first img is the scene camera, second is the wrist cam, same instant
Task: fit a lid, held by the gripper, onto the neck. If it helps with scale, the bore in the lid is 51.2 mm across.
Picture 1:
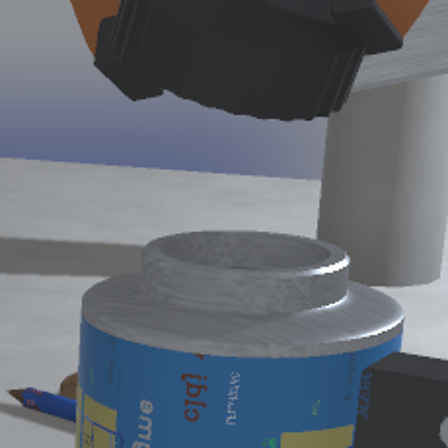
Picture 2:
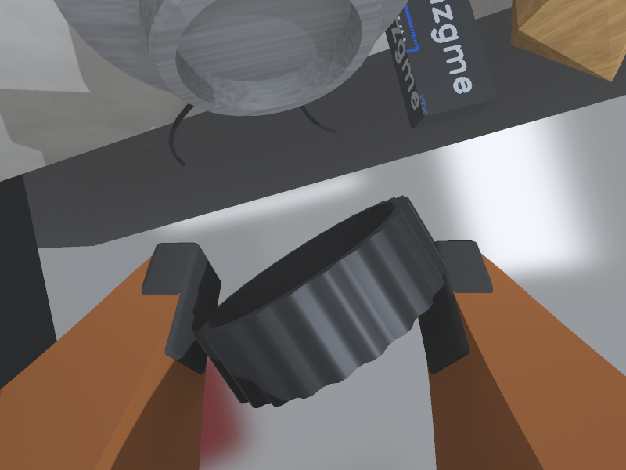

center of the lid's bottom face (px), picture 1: [227, 66]
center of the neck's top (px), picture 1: [244, 250]
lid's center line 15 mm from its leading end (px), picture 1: [248, 4]
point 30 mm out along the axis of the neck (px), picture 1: [254, 125]
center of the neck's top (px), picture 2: [273, 63]
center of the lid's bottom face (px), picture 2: [300, 258]
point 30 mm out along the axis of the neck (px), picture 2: [305, 192]
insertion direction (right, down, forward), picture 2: [-0.24, -0.97, 0.04]
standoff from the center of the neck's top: 44.2 mm
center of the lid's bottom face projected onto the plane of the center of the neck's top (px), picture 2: [257, 84]
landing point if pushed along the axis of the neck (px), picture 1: [213, 253]
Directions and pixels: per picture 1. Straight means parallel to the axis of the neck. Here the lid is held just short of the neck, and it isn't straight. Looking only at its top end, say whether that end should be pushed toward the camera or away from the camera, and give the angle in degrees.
Away from the camera, 14°
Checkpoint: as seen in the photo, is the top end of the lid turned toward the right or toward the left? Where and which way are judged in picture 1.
right
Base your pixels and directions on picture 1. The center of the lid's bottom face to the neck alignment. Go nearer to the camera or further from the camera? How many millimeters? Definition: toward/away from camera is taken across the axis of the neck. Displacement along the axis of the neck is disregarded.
further, 4.3 mm
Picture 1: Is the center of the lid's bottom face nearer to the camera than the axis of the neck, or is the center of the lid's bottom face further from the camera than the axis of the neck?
nearer
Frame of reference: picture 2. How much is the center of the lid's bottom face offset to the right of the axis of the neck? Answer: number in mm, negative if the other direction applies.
-4.8
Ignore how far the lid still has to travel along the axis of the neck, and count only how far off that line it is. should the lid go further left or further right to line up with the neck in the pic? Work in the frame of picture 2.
further right
